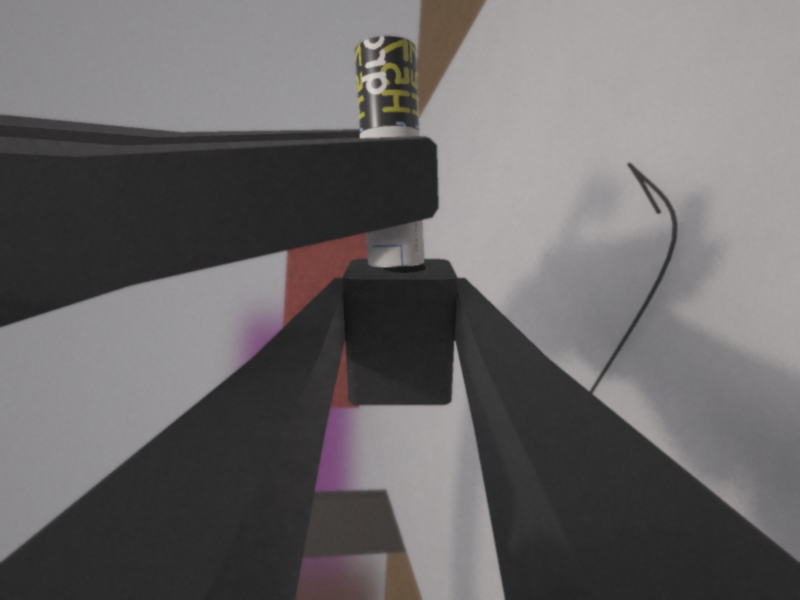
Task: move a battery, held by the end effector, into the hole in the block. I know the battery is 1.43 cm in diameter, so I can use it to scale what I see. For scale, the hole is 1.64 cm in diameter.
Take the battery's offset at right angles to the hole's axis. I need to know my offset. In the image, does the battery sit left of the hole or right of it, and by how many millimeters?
Left of it, 2 mm
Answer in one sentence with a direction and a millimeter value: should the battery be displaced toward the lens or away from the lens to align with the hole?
It should be displaced 49 mm away from the lens.
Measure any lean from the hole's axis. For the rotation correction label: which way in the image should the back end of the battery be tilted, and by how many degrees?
Right, 3°
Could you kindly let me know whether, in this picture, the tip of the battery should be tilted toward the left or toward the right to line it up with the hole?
The tip should be tilted toward the left.
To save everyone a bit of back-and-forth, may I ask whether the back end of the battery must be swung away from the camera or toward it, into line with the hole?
Toward
